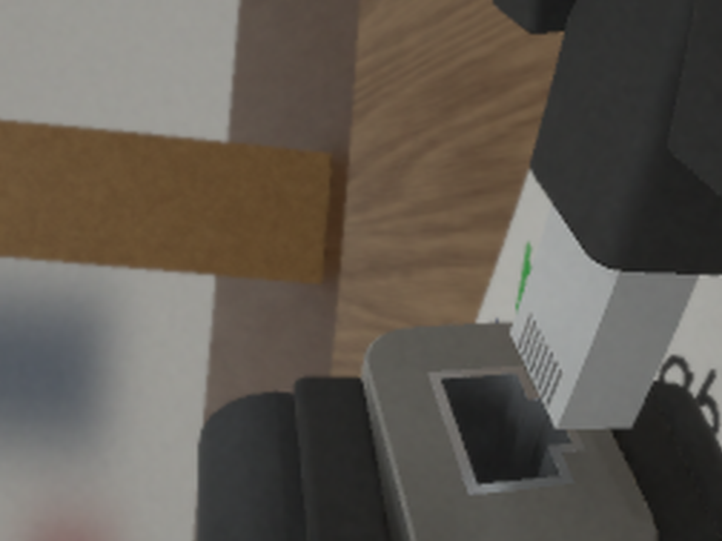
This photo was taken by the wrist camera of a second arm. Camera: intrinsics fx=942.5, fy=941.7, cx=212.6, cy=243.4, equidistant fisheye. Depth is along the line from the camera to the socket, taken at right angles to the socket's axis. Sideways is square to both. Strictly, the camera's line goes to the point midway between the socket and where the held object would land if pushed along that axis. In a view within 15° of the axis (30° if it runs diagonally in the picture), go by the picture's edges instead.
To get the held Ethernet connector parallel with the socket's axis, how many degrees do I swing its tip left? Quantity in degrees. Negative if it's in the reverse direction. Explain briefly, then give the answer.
Tip at [567, 381]
20 mm back along its center line: [650, 156]
If it were straight, that would be at [631, 161]
The difference has a component of 18.5 px right
At about 14.34 px/mm, that's 18.5 / 14.34 = 1.3 mm
Its rear end leans asin(1.3 / 20) = 4° that way, so its tip points left
So: -4
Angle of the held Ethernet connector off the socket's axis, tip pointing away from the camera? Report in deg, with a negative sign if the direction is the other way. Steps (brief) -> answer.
If it were straight, the held Ethernet connector would be seen about 50° from end-on
It's seen about 55° from end-on
Its rear end leans 55 - 50 = 5° farther from the camera, so its tip points closer to the camera
So: -5
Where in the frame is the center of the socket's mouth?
[498, 425]
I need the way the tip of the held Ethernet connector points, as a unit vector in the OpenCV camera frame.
[-0.10, 0.84, 0.54]
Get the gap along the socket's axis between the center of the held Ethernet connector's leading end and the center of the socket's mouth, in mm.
5.6
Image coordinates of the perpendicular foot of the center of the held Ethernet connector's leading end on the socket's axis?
[512, 376]
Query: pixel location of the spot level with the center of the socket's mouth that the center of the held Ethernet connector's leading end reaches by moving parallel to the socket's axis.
[551, 430]
